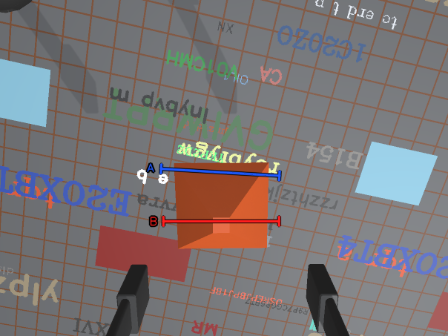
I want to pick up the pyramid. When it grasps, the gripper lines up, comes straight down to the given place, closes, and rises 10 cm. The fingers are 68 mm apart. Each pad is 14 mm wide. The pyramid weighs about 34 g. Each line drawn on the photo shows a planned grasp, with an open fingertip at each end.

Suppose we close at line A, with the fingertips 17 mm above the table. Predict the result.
The fingers miss it, and close on air.
